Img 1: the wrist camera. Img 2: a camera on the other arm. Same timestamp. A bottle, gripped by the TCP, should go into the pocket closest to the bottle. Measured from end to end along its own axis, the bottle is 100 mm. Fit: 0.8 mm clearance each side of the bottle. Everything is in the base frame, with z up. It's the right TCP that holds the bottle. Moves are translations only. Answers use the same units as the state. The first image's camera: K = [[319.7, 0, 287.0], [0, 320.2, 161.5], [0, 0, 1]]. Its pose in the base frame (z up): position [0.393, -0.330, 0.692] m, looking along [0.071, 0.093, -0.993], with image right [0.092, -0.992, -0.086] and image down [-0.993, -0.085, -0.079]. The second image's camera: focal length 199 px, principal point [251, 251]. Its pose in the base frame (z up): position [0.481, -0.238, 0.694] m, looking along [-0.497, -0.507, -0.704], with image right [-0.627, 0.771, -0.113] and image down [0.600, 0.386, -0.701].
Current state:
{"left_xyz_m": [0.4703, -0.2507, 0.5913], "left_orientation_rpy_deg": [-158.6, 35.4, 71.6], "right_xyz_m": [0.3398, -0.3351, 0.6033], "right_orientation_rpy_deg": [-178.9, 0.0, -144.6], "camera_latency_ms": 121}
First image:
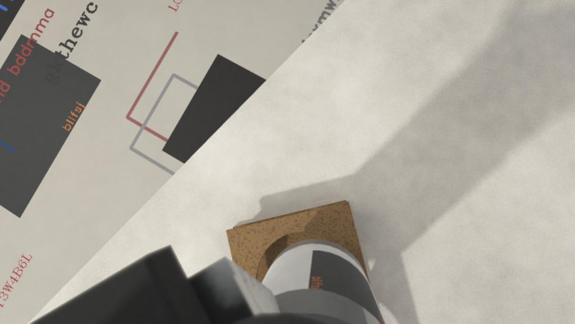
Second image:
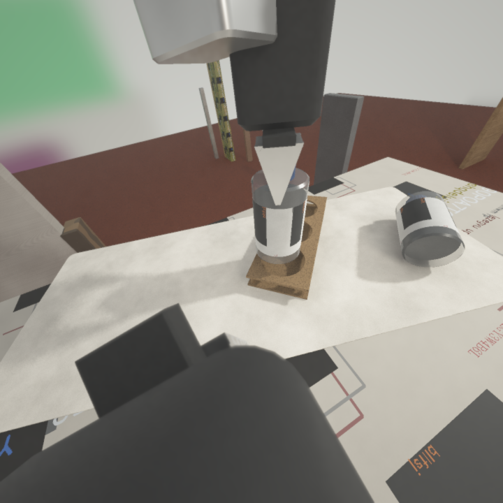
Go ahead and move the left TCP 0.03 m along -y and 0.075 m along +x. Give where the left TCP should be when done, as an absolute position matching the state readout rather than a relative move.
[0.5453, -0.2807, 0.5913]
